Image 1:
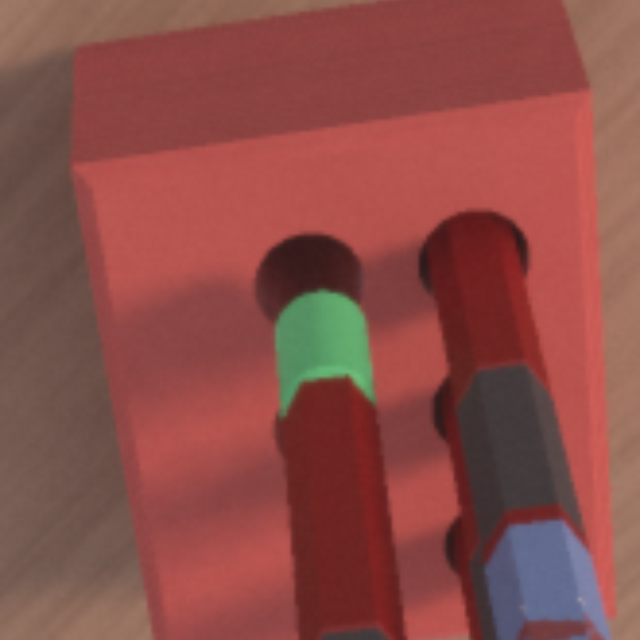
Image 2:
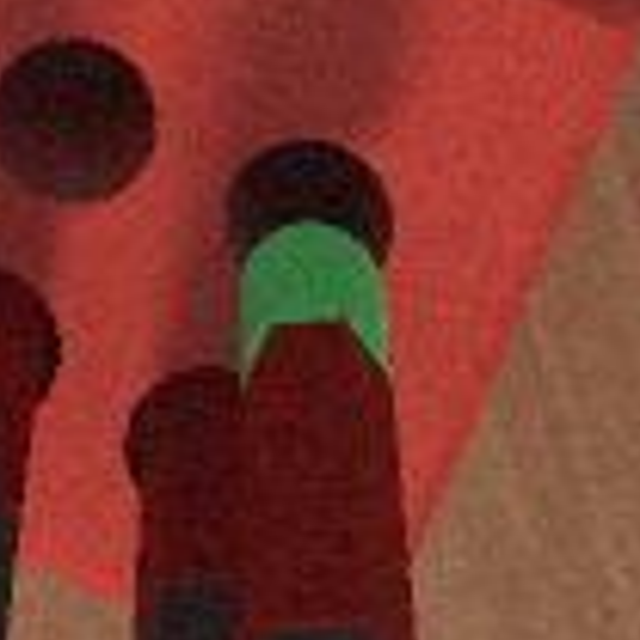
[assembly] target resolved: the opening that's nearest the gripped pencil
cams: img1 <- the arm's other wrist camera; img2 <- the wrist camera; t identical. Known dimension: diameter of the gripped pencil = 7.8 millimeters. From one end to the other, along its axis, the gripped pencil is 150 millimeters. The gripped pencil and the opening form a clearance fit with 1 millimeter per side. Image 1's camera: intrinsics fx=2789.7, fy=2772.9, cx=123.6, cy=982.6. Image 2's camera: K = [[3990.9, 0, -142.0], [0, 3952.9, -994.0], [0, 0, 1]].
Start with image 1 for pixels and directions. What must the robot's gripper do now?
It's lined up and straight, so slide it straight in.
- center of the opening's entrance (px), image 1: (309, 284)
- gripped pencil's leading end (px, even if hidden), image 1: (320, 327)
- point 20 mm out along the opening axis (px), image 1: (321, 393)
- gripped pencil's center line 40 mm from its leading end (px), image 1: (346, 579)
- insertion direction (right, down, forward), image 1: [0.00, -0.65, 0.76]
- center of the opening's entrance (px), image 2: (307, 223)
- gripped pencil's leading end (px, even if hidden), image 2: (310, 287)
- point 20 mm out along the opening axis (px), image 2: (315, 350)
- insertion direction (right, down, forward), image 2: [0.09, -0.03, 1.00]
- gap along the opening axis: 8.9 mm
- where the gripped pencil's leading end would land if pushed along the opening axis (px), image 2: (307, 233)
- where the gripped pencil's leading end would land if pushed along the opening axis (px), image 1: (315, 281)
